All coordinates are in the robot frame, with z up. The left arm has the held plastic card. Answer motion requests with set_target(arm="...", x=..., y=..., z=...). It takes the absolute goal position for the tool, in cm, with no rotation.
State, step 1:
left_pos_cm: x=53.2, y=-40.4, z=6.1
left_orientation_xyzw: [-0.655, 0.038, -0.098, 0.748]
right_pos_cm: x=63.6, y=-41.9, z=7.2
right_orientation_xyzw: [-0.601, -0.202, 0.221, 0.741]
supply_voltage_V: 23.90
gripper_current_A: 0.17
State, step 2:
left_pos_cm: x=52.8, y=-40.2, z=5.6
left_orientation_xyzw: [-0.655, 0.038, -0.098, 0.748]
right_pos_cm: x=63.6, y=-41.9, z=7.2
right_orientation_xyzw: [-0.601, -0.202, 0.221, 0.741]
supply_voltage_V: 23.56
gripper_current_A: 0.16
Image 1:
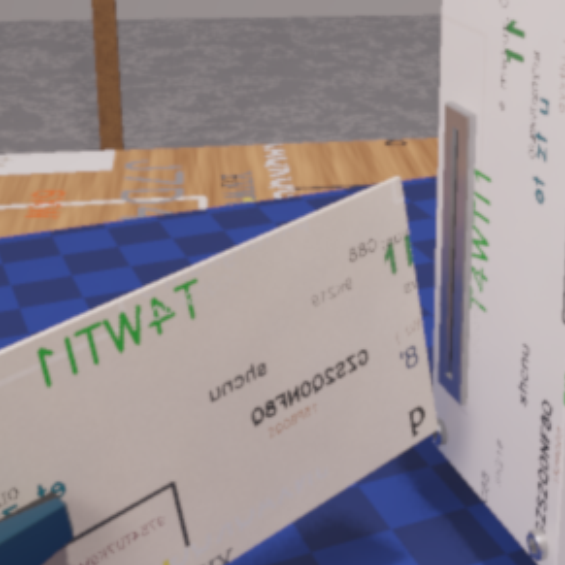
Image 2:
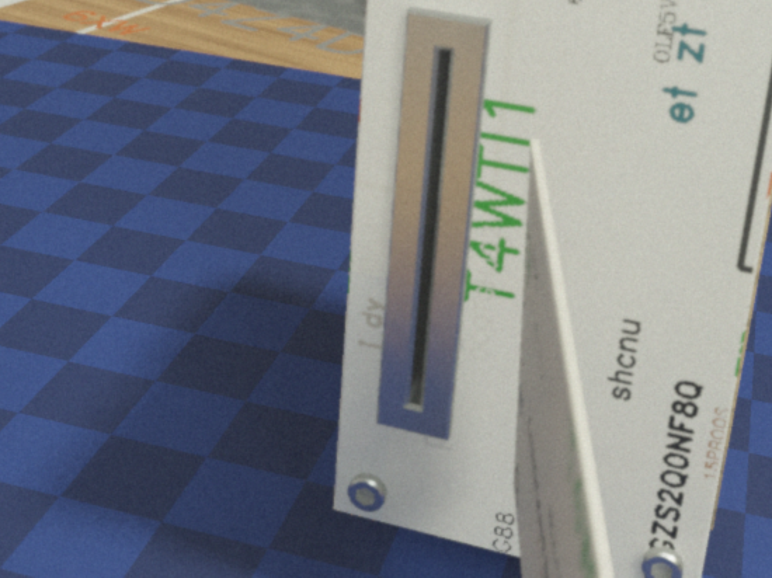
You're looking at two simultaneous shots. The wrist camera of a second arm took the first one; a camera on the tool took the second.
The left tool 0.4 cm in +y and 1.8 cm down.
set_target(arm="left", x=52.8, y=-39.8, z=3.8)

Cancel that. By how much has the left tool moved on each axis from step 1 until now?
x=-0.4, y=0.2, z=-0.5
